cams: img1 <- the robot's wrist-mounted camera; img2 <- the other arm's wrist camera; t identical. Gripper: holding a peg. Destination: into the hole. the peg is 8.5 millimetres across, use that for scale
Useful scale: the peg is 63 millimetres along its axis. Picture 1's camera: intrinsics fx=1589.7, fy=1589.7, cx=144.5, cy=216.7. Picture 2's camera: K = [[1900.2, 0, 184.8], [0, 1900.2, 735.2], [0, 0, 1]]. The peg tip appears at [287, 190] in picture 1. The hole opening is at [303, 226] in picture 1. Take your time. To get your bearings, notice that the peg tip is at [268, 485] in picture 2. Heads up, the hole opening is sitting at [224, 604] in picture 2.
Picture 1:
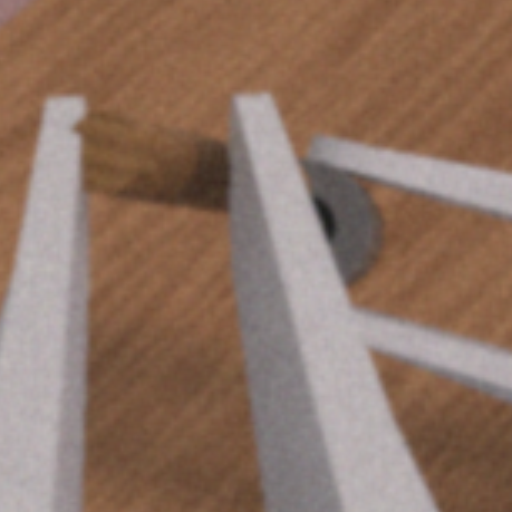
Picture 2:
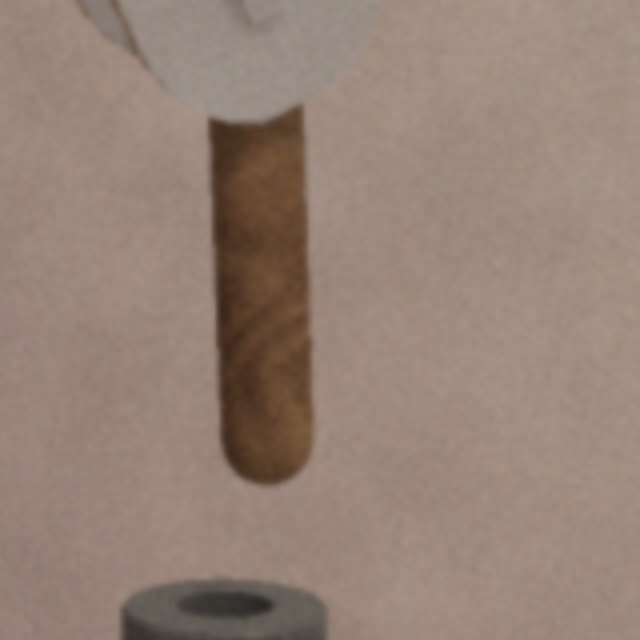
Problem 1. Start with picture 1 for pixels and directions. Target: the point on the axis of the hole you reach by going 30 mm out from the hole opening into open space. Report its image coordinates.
[276, 217]
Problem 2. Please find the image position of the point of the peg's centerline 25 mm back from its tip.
[227, 178]
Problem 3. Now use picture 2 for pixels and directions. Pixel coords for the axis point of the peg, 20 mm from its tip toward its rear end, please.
[261, 260]
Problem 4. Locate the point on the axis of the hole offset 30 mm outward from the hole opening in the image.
[227, 271]
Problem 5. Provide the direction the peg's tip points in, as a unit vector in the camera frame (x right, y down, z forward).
[0.04, 0.98, 0.18]
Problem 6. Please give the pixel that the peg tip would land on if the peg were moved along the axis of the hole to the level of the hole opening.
[267, 598]
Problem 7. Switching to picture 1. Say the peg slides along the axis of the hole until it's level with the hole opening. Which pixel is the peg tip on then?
[296, 195]
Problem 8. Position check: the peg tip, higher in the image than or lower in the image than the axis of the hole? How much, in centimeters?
0.44 cm higher
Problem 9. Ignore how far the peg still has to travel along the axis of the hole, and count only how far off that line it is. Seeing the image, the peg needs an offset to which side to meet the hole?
The right
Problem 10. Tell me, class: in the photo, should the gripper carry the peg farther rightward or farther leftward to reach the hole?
It should carry it farther rightward.
